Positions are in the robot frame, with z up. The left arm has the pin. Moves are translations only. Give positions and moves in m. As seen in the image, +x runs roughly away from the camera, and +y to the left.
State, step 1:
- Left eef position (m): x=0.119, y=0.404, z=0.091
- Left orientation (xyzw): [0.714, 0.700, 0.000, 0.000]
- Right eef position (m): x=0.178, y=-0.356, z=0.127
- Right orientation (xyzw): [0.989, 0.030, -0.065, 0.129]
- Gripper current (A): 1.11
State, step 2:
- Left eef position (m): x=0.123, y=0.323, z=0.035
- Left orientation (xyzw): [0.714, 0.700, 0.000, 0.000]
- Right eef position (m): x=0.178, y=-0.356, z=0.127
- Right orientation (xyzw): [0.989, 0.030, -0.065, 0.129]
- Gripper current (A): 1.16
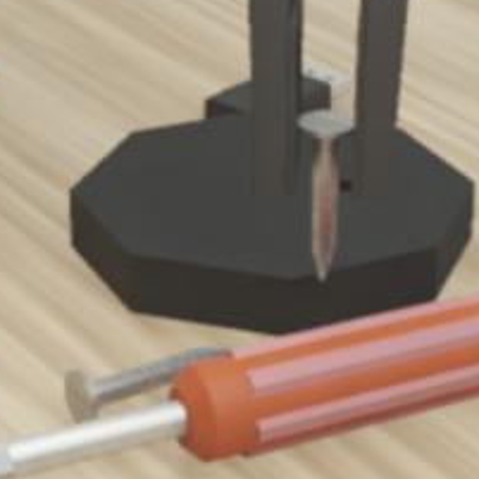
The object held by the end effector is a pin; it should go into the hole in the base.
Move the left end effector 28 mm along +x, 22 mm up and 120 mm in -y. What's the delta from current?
x=0.028, y=-0.120, z=0.022
